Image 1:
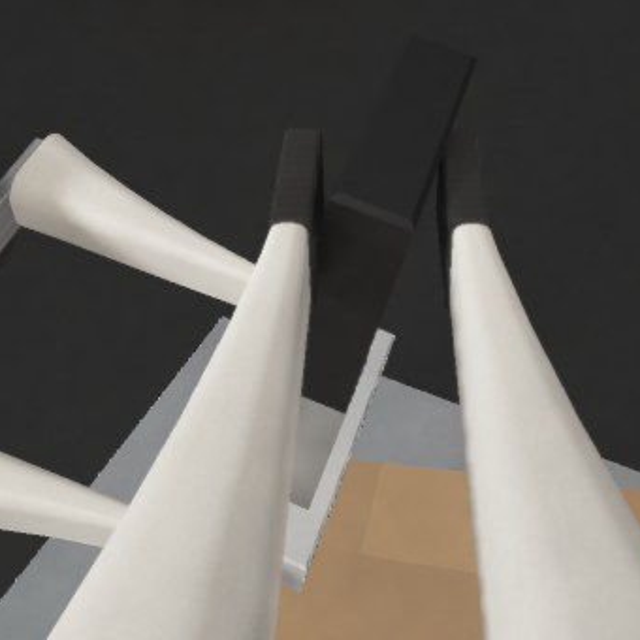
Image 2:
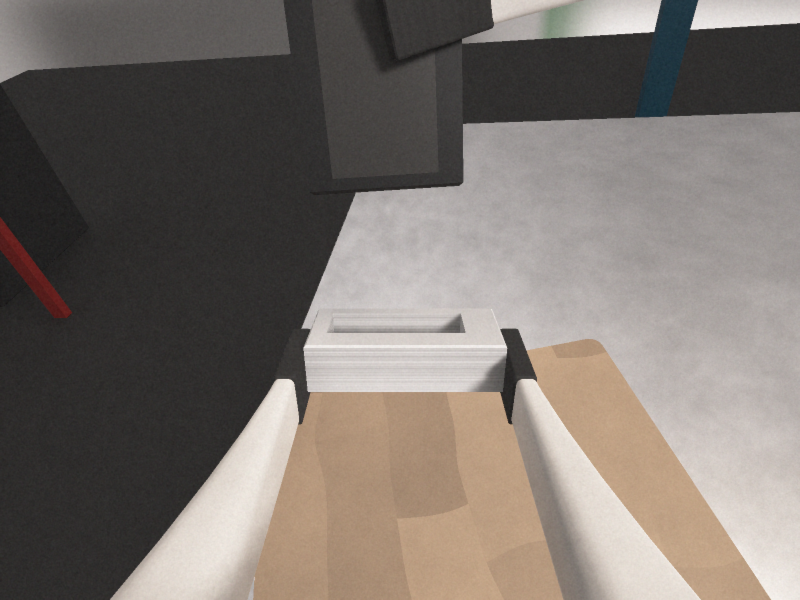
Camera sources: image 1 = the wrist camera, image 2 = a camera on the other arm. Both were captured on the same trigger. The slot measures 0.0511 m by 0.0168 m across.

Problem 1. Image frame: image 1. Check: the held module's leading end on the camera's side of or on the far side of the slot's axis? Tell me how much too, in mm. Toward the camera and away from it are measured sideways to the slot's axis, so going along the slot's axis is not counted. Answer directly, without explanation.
Far side, 3 mm
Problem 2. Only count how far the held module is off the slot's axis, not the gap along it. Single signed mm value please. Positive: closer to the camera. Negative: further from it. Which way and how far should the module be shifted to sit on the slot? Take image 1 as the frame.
3
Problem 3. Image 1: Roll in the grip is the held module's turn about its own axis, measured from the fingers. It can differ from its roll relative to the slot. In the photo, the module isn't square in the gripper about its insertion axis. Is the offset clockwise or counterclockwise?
Clockwise
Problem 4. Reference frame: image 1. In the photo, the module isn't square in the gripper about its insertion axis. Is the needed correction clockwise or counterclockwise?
Counterclockwise
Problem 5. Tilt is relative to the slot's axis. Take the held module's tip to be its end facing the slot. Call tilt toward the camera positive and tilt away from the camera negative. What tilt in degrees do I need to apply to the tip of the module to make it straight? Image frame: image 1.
-3.2°
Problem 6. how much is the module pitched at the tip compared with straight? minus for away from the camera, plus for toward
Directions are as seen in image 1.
+3.2°
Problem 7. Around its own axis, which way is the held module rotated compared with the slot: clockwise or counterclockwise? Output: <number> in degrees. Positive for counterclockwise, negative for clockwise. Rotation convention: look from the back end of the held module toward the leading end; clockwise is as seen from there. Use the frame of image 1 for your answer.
+1.3
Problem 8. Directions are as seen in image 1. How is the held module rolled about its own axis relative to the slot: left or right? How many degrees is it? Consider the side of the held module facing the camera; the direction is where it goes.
Right, 1.3°
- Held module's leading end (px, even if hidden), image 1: [347, 313]
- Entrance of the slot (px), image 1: [315, 411]
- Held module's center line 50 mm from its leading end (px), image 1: [389, 183]
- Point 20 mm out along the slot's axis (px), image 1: [323, 379]
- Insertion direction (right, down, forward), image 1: [-0.15, 0.68, 0.72]
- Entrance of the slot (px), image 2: [396, 322]
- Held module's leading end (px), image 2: [386, 187]
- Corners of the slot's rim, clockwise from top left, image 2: [332, 313], [460, 313], [465, 332], [326, 332]
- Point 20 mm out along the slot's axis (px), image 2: [396, 273]
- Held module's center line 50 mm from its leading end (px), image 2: [374, 19]
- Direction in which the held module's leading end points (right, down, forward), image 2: [0.06, 0.92, 0.39]
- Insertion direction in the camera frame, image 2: [0.00, 0.91, 0.42]
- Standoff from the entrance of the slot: 51 mm
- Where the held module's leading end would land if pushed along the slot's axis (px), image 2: [389, 321]
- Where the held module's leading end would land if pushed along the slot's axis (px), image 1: [323, 403]
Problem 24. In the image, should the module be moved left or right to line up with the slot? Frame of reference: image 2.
Right
